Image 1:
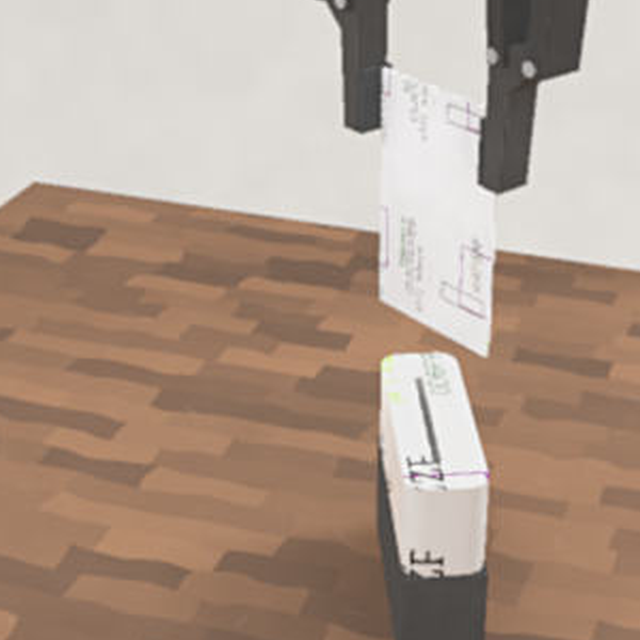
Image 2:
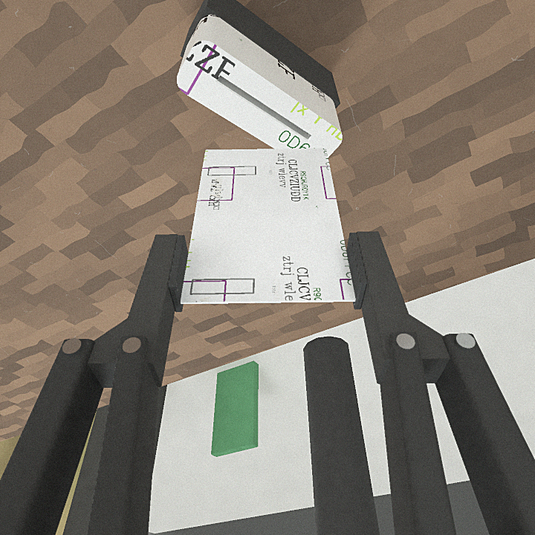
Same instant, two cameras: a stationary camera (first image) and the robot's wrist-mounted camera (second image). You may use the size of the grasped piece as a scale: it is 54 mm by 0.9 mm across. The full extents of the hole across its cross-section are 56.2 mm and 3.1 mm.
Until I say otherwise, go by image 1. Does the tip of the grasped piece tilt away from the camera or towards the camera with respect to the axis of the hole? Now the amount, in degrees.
0°
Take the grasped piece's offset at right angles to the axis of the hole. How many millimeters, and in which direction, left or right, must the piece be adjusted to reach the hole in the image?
1 mm, left
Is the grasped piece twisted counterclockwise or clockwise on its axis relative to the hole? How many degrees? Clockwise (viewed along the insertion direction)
36° counterclockwise
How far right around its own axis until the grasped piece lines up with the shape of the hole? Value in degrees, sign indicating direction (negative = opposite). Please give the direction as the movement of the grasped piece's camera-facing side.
-36
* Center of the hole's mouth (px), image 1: (427, 416)
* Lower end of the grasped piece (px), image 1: (432, 327)
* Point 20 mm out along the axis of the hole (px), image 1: (428, 367)
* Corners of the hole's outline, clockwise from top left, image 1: (413, 375), (421, 375), (441, 460), (432, 460)
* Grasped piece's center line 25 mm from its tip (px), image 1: (434, 262)
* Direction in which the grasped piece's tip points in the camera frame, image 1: [-0.05, 0.89, 0.46]
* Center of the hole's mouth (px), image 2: (266, 109)
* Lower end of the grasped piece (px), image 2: (265, 149)
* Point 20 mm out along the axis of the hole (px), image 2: (267, 130)
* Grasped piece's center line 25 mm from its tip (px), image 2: (266, 183)
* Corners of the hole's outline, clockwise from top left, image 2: (220, 75), (311, 135), (307, 140), (216, 81)
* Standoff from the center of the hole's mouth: 36 mm
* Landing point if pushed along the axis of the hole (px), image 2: (265, 110)
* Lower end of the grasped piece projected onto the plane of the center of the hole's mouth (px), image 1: (429, 416)
